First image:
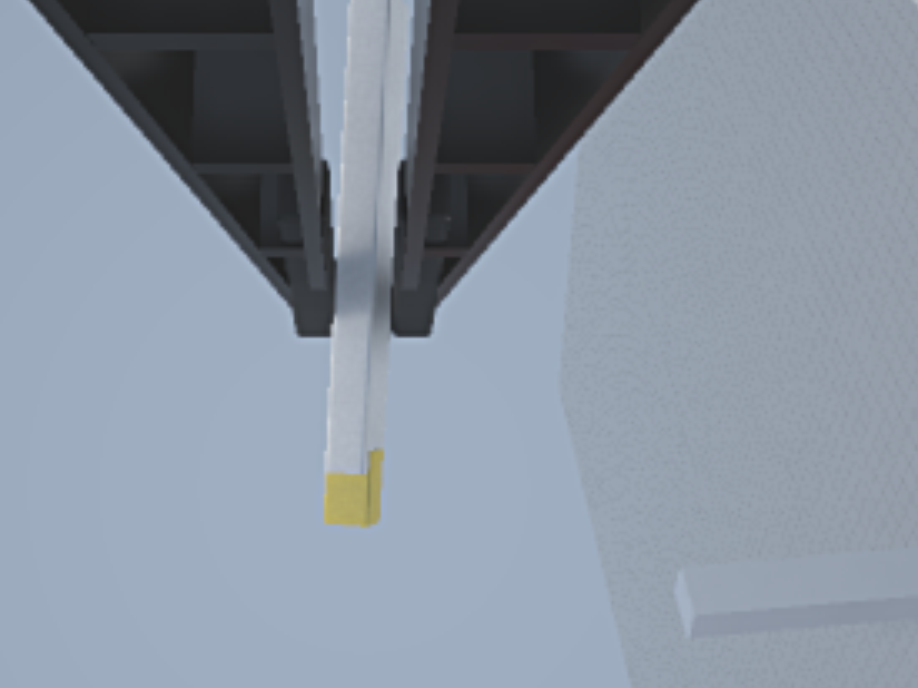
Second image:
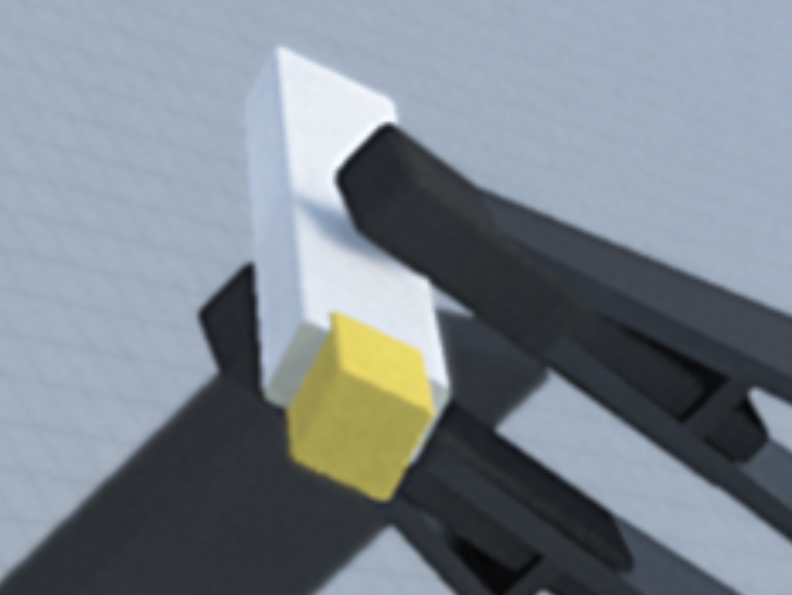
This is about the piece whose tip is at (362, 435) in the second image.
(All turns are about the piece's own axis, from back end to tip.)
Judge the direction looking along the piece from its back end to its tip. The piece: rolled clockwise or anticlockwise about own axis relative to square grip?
Clockwise

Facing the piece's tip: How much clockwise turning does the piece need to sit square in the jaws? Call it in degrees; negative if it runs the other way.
16

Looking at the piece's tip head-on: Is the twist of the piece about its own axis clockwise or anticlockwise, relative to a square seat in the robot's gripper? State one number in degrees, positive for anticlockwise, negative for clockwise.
16

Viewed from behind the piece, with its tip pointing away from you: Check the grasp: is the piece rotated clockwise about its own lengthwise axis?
Yes
